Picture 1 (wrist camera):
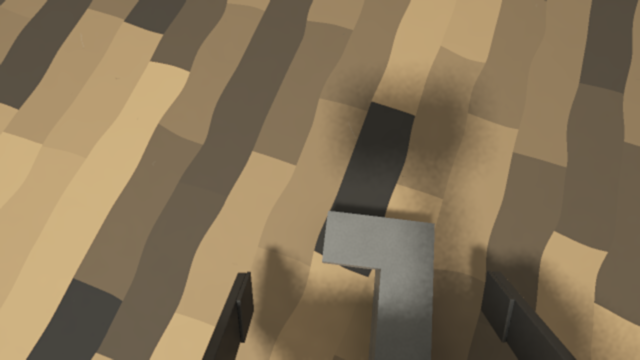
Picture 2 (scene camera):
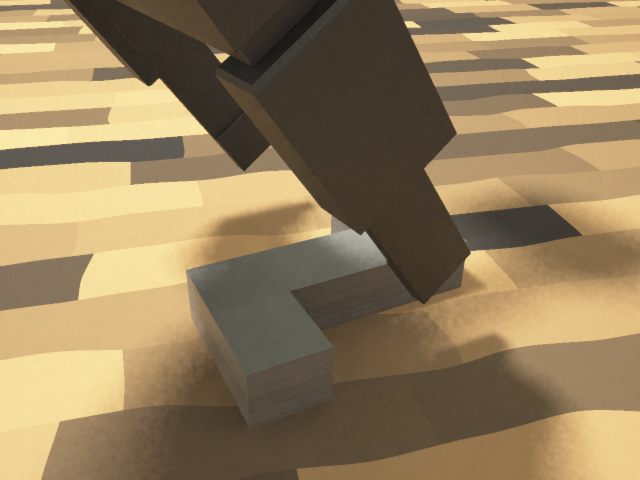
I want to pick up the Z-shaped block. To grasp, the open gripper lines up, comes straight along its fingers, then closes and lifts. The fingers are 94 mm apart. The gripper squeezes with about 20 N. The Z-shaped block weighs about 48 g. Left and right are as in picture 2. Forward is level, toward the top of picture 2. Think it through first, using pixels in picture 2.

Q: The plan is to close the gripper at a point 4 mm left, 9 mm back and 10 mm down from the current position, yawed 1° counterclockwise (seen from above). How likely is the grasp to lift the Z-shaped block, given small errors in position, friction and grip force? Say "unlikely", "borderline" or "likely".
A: Open fingertips: (246, 189) and (423, 320)
Their height above the table: 15 mm
Way in: clear.
The fingers overlap it by 10 mm from their tips.
Width at the pads: 23 mm
Once gripped, the pads press on it about 5° from head-on.
Weight: about 48 g
Center of mass: (332, 279)
The pads can hold that.
Answer: likely
